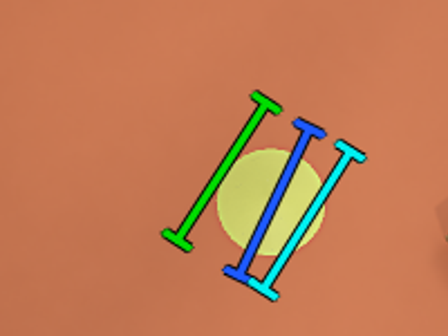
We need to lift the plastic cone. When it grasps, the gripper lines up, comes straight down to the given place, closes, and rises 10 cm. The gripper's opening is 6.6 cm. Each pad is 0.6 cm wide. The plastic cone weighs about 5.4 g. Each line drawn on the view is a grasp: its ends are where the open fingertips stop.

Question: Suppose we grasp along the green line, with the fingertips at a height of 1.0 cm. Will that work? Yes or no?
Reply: No
